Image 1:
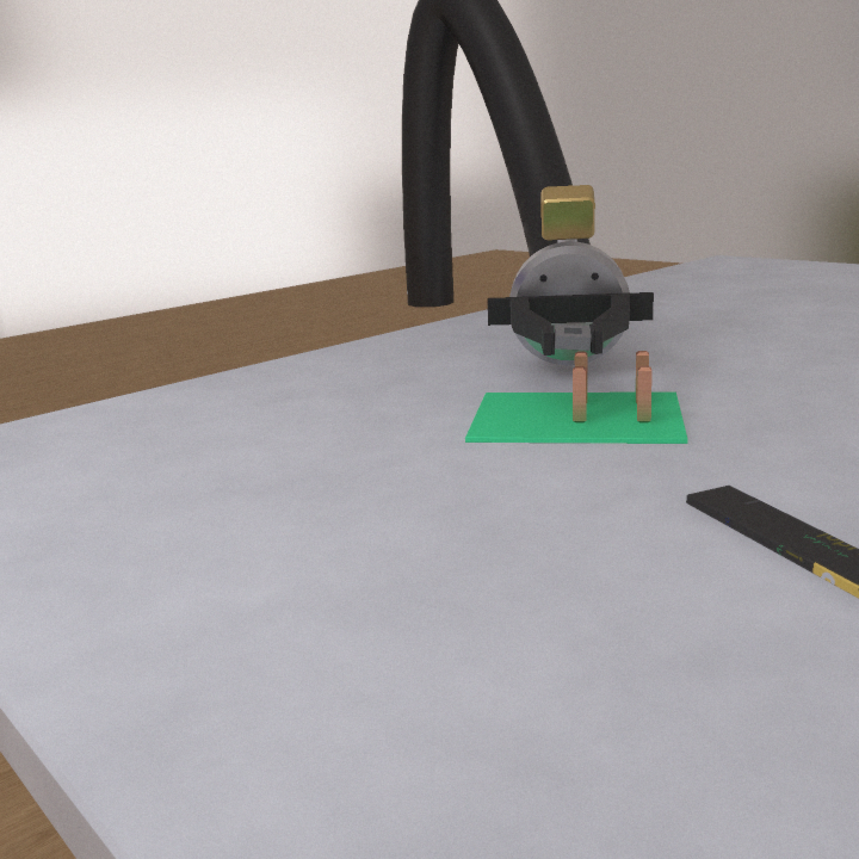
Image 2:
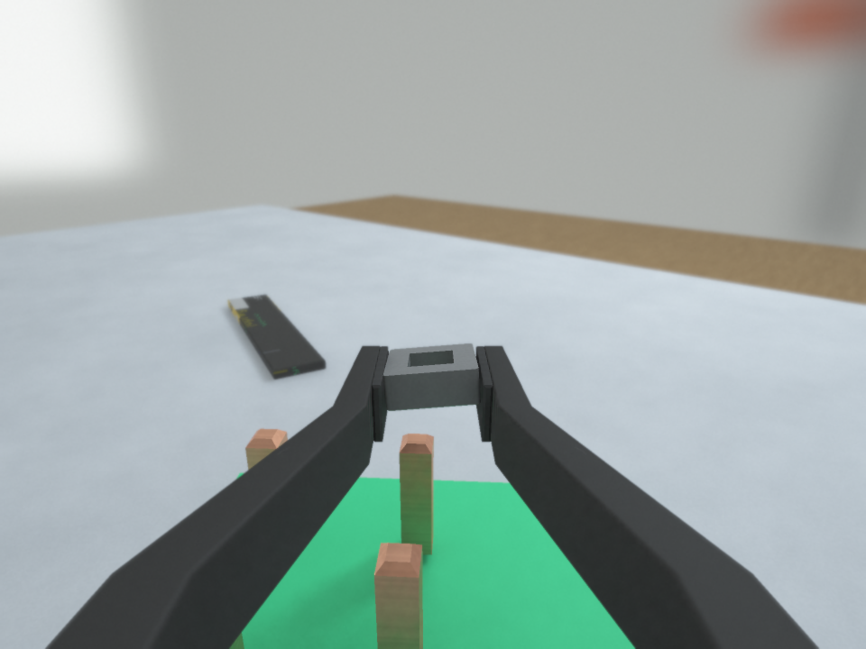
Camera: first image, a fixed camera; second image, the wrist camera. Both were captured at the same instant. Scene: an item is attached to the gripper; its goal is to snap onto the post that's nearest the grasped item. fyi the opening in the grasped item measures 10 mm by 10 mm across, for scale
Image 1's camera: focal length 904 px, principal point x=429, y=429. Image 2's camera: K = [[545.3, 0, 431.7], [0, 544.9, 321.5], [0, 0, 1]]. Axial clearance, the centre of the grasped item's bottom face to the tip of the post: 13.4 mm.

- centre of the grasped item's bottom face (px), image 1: x=571, y=343
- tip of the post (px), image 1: x=579, y=367
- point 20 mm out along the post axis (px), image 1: x=579, y=333
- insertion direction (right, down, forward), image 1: [0.06, 0.95, 0.31]
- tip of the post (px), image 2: x=416, y=438
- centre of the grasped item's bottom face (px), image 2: x=433, y=391
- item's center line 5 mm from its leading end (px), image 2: x=431, y=370
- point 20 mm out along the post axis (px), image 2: x=415, y=361
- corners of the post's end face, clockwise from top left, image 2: x=408, y=433, x=426, y=434, x=425, y=444, x=406, y=443
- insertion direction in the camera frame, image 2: [0.00, 0.94, 0.34]
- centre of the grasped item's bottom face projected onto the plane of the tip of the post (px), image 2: x=433, y=442
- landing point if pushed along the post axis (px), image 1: x=572, y=366
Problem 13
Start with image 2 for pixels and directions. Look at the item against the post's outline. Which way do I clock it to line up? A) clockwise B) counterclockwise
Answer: A
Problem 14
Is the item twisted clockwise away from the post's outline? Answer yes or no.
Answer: No
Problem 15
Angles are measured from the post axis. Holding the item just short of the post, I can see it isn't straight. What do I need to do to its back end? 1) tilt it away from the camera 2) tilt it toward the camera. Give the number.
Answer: 2
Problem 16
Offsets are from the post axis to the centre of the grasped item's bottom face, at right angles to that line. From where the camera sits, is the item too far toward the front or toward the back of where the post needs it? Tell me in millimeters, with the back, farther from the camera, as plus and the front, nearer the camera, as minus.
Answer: -1.9 mm
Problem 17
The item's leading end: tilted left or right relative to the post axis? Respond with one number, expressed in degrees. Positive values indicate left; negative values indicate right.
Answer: -5
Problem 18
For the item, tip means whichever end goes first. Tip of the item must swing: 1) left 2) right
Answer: 1
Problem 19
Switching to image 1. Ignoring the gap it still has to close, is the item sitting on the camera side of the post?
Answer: No
